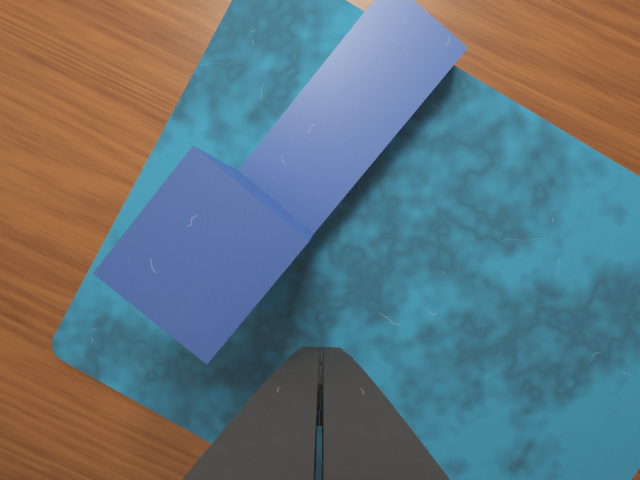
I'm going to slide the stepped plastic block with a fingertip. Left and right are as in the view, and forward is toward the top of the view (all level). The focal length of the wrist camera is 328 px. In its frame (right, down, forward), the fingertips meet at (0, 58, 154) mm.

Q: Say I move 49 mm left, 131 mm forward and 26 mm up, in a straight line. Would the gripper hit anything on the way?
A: Yes

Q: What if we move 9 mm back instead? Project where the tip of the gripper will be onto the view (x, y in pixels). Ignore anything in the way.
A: (320, 382)

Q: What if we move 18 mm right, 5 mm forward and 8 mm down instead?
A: (356, 347)
